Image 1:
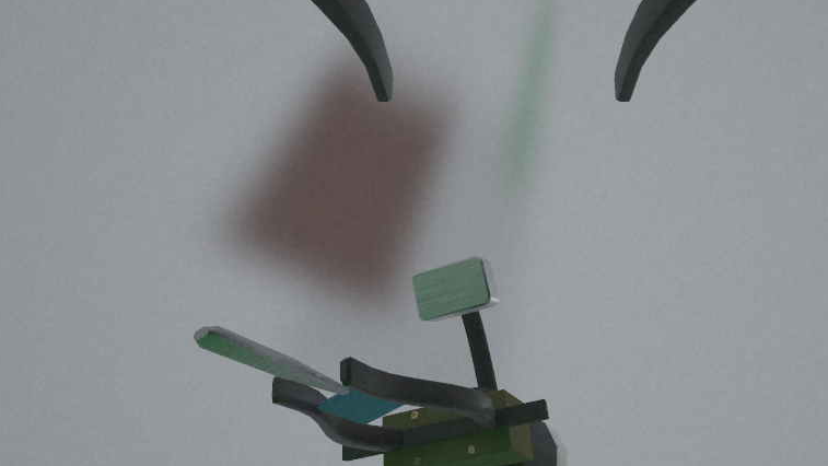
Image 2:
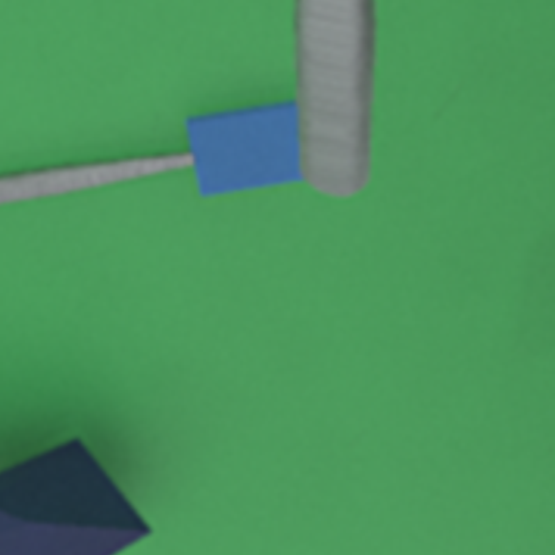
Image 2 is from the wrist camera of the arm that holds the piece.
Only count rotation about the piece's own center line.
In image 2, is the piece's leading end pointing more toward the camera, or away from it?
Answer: Away

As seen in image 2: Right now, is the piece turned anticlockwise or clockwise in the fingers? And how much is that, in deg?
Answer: Clockwise, 13.7°
